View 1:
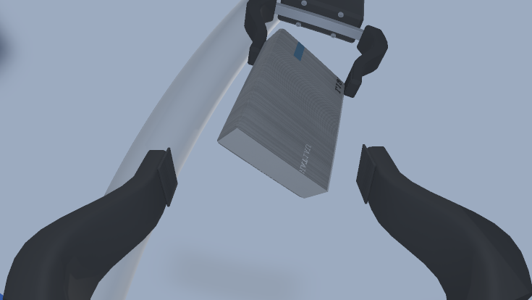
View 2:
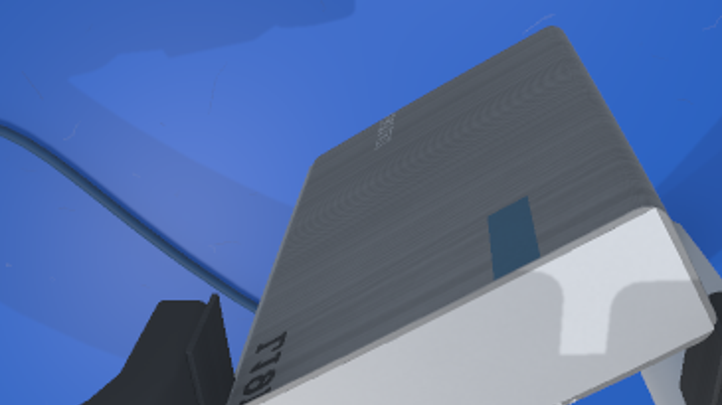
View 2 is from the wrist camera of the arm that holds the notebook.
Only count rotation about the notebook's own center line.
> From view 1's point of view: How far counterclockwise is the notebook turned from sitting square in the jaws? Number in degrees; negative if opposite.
-30
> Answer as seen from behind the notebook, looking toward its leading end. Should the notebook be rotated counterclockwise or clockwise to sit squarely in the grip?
clockwise
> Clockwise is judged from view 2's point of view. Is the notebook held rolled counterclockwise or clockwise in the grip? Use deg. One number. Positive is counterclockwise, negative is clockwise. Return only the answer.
30
